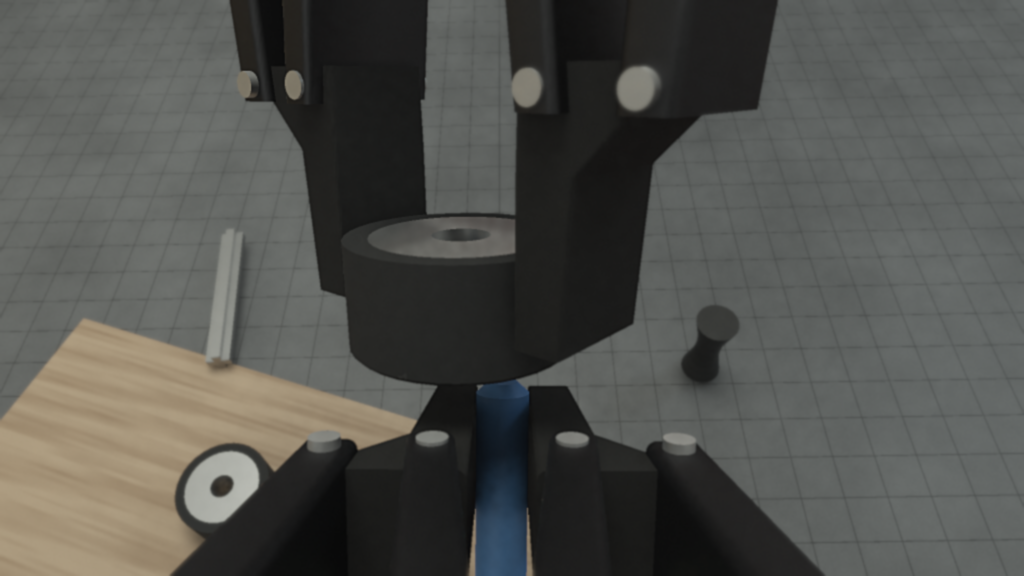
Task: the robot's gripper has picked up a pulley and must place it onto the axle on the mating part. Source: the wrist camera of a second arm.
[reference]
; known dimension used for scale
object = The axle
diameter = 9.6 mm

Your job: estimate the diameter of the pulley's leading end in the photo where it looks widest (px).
226
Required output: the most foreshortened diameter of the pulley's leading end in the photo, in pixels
83
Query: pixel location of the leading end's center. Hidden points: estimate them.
(464, 340)
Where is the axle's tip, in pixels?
(502, 381)
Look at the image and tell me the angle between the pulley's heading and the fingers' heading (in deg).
0
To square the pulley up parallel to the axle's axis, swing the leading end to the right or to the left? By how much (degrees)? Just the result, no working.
1° left
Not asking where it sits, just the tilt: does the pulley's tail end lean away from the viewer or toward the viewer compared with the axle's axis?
toward
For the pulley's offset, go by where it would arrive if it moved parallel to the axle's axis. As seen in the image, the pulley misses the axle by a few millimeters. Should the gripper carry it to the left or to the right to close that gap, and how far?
To the right, 7 mm
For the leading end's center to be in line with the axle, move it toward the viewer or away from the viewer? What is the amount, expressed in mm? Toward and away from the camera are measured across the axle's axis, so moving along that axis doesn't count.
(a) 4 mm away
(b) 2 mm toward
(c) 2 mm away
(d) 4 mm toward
a
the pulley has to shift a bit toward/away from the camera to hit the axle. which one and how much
away, 4 mm
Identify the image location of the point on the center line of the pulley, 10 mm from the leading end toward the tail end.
(462, 285)
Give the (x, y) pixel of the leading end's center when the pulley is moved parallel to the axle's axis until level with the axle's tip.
(463, 387)
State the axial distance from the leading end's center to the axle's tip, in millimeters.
8
